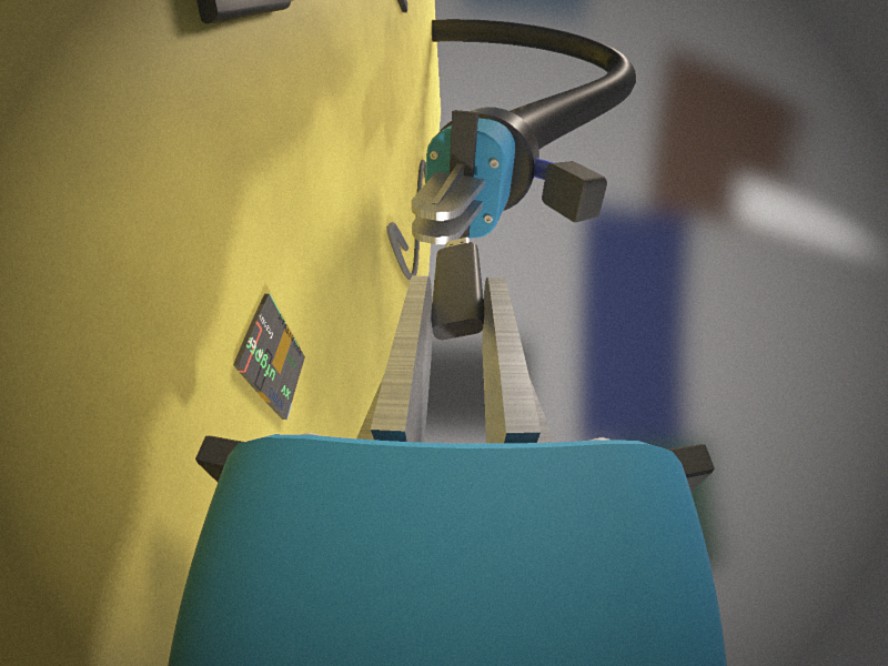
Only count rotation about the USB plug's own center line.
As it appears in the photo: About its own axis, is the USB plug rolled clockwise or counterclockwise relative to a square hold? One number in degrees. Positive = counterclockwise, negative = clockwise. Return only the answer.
15

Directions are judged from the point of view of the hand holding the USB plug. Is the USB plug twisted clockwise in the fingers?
no

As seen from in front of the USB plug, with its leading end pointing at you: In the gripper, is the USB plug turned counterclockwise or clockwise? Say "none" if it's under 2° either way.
clockwise
